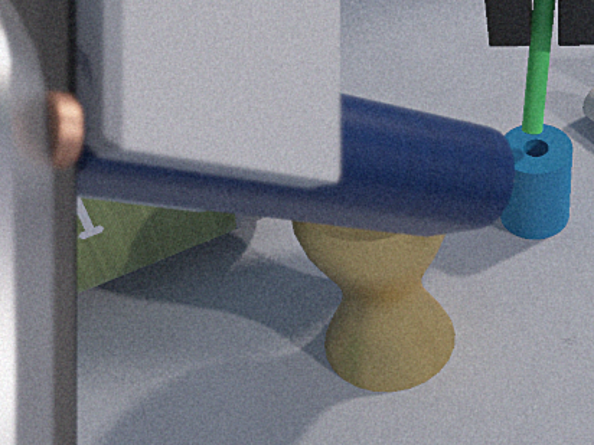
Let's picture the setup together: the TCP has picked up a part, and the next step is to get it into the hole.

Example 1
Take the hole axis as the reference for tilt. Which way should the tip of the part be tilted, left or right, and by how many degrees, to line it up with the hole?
Right, 5 degrees
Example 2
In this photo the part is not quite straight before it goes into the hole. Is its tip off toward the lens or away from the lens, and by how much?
Toward the lens, 21°
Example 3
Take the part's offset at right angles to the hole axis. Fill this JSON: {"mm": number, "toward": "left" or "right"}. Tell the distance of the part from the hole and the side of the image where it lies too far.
{"mm": 1, "toward": "left"}
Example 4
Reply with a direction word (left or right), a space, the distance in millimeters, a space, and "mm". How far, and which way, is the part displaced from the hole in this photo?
left 1 mm
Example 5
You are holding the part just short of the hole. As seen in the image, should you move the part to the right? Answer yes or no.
Yes
